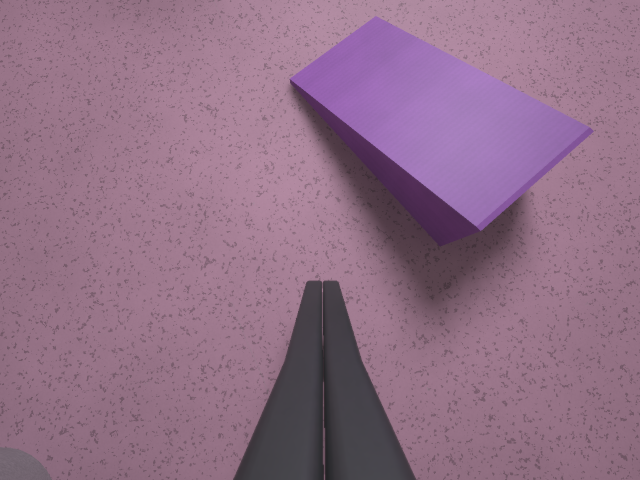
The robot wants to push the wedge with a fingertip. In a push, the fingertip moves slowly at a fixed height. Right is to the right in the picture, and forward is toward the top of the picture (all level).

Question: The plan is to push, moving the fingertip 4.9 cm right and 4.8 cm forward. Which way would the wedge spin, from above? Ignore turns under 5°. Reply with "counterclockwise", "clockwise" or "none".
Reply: counterclockwise

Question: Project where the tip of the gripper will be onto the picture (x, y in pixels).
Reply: (443, 165)

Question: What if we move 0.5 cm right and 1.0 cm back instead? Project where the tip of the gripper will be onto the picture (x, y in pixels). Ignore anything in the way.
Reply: (335, 312)

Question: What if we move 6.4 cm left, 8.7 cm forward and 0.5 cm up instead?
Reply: (168, 75)

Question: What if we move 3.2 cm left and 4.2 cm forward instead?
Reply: (244, 180)
